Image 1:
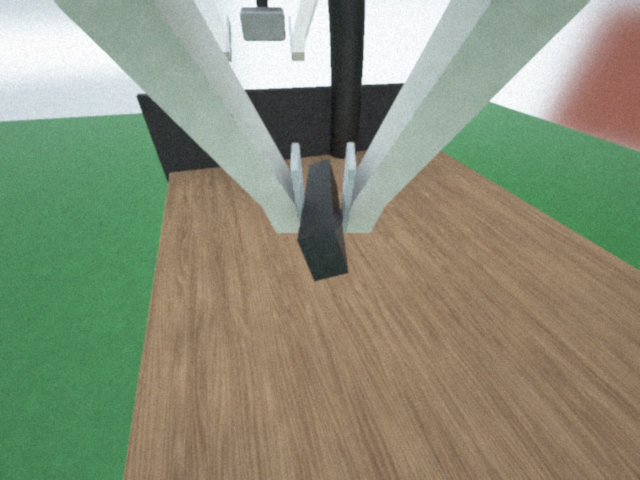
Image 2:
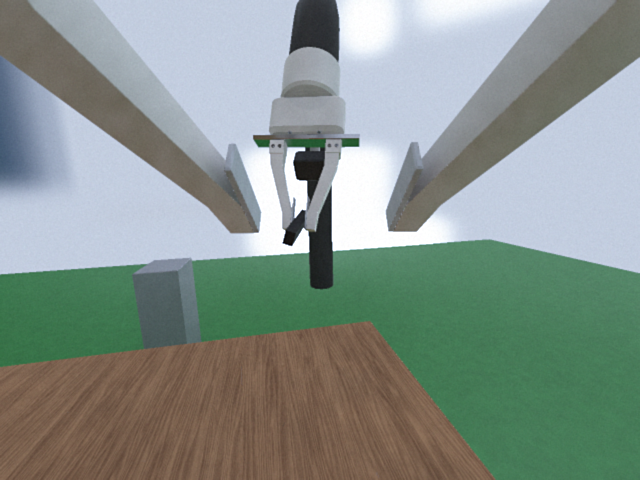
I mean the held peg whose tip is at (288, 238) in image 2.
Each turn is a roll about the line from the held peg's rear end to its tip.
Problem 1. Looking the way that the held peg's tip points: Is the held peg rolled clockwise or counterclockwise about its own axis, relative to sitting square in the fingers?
counterclockwise
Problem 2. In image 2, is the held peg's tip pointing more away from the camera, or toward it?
toward
